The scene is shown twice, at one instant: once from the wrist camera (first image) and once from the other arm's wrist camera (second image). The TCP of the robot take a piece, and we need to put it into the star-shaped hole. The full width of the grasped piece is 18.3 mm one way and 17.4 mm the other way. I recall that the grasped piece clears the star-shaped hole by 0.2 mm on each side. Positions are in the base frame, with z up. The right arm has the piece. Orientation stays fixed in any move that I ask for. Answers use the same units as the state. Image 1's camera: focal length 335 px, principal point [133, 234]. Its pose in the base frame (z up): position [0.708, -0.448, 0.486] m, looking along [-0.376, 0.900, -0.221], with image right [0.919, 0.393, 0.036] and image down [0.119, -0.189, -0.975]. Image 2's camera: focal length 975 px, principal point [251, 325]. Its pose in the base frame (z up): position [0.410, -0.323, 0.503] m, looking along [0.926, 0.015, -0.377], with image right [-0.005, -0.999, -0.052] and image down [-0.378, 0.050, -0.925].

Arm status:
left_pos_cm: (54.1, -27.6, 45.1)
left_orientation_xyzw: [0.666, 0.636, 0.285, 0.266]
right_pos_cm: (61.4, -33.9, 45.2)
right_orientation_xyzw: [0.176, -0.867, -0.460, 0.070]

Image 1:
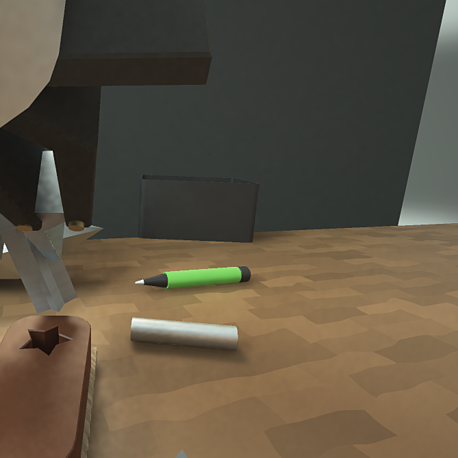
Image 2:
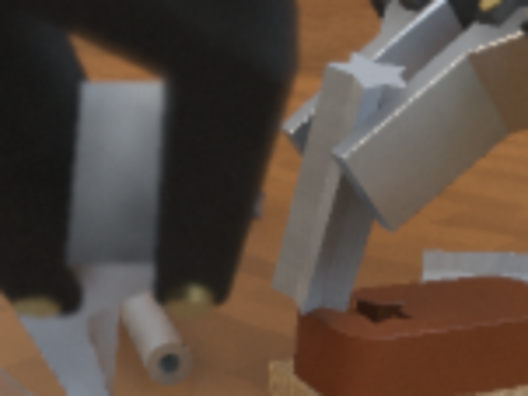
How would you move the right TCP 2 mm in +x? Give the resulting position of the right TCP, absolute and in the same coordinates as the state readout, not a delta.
(61.6, -33.9, 45.2)
